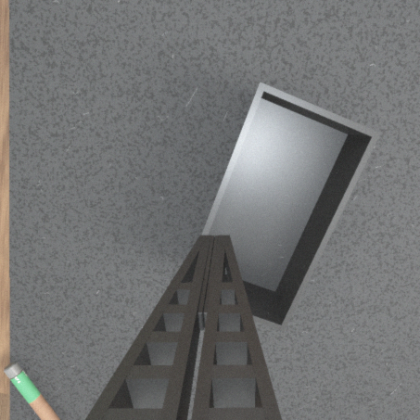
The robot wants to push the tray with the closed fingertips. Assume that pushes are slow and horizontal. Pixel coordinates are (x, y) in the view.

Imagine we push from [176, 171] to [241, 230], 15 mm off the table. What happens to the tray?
It slides, and turns counterclockwise by about 30° (seen from above).
